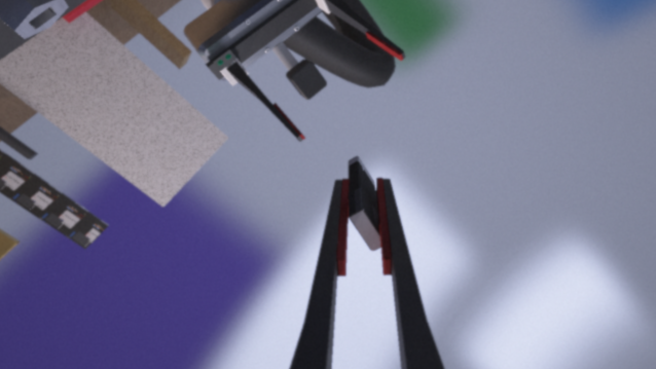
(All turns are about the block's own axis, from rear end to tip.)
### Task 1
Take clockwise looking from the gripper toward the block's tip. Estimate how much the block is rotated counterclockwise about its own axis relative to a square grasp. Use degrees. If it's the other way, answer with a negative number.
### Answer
29
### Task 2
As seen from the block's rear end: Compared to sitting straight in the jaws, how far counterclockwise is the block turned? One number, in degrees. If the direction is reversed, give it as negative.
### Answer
29
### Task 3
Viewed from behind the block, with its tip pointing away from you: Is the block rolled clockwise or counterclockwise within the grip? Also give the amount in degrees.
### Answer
29 degrees counterclockwise
